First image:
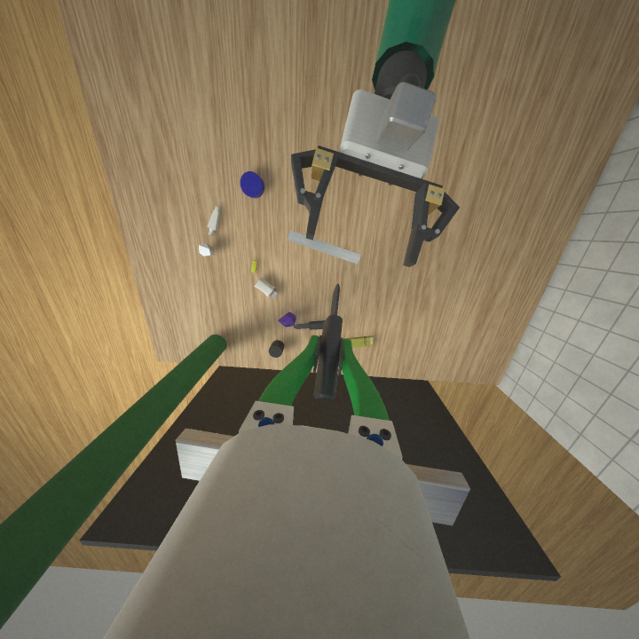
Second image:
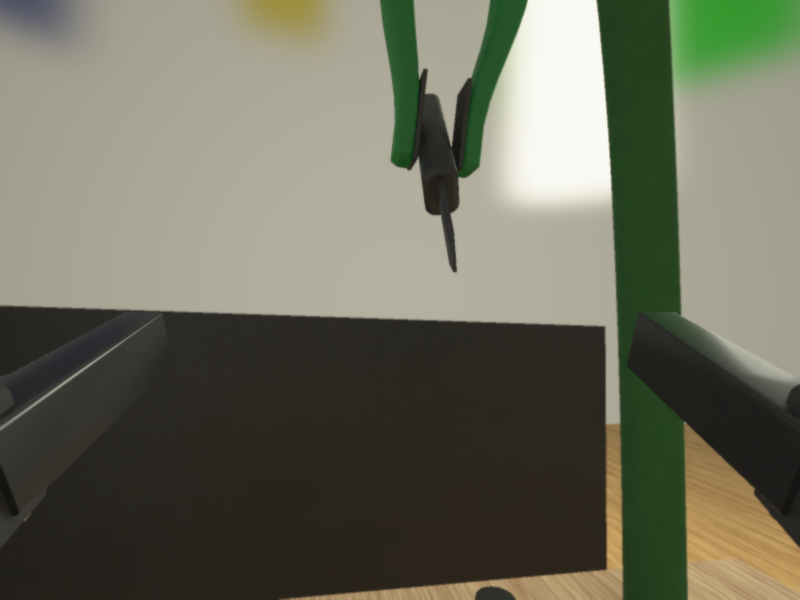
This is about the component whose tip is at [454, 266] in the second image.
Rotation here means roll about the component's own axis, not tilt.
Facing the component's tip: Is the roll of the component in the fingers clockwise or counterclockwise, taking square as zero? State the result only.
Counterclockwise

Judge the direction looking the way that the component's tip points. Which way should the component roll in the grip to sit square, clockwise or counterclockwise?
Counterclockwise

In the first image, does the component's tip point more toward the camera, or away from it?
Away

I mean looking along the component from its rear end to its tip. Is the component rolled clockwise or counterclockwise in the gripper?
Clockwise
